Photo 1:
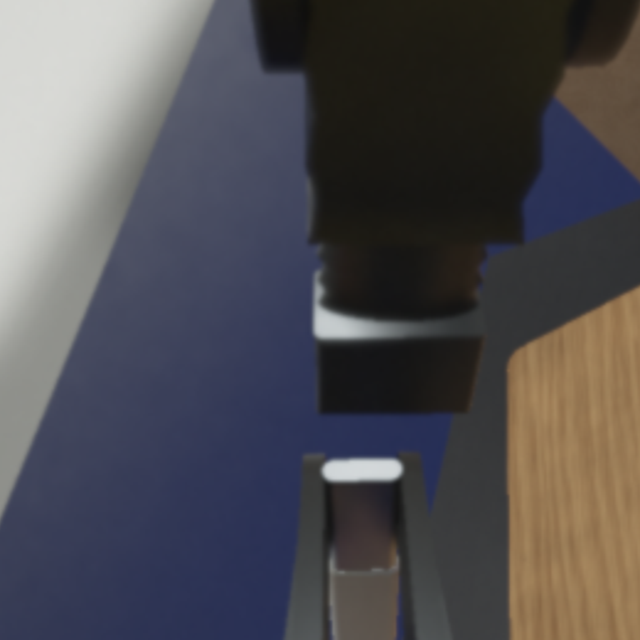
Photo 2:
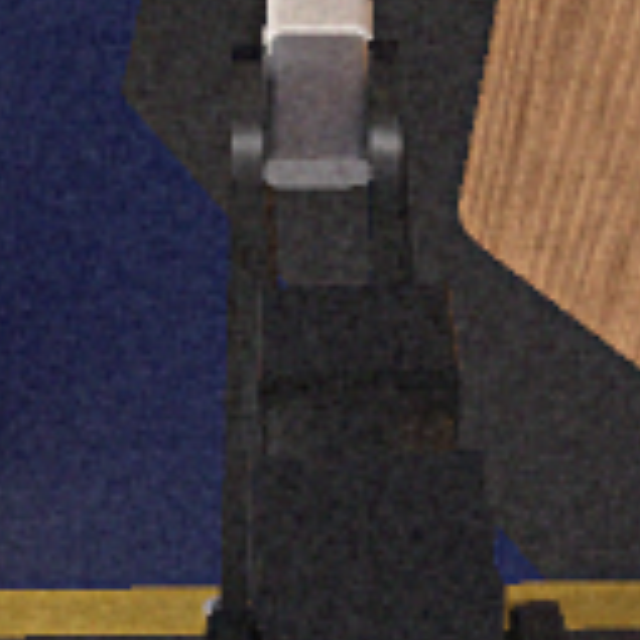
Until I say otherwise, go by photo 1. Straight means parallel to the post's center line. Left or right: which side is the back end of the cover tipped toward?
Right
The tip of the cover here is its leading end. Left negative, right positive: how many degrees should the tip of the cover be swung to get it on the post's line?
2.2°
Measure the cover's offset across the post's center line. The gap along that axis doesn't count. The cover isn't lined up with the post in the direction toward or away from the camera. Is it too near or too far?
Too near
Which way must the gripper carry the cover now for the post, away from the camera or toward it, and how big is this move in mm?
Away from the camera, 3.1 mm.
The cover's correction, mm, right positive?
-3.9 mm
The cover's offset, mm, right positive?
3.9 mm
